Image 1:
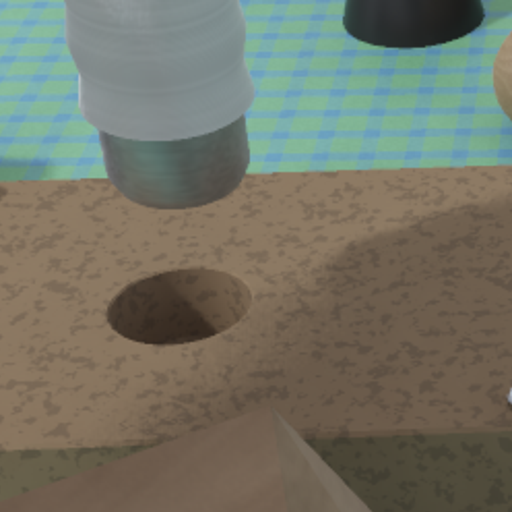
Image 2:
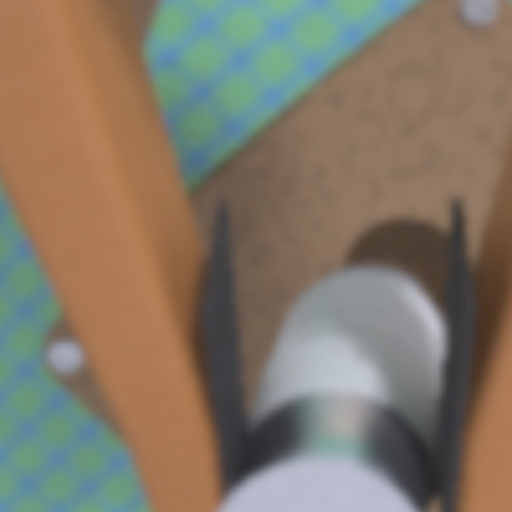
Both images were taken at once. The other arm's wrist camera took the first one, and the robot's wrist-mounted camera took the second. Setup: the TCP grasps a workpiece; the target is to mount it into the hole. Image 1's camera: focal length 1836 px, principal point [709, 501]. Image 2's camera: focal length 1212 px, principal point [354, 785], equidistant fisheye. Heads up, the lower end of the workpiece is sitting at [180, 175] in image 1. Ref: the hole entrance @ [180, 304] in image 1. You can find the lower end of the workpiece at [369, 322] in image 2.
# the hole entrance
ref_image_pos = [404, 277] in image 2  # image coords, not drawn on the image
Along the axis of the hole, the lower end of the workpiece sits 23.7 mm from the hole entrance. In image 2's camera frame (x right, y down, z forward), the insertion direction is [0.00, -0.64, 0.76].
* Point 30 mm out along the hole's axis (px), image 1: [140, 123]
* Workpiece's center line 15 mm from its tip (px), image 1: [164, 79]
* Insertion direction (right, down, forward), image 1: [0.01, 0.77, 0.63]
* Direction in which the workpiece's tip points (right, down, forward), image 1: [-0.05, 0.74, 0.67]
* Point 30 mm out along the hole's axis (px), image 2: [411, 333]
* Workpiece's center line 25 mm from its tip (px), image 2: [357, 379]
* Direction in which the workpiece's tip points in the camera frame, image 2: [0.07, -0.64, 0.77]
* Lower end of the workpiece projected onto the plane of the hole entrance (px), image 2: [367, 279]
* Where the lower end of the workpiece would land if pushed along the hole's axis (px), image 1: [210, 316]

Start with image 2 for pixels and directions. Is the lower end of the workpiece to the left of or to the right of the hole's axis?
Left

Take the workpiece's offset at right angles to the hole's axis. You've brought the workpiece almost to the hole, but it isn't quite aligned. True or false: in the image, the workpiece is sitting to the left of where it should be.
True

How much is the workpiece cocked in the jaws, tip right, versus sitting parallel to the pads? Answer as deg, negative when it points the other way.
4

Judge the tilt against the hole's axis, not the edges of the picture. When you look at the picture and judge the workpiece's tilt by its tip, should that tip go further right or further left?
The tip should go further left.

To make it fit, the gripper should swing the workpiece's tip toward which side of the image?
Left
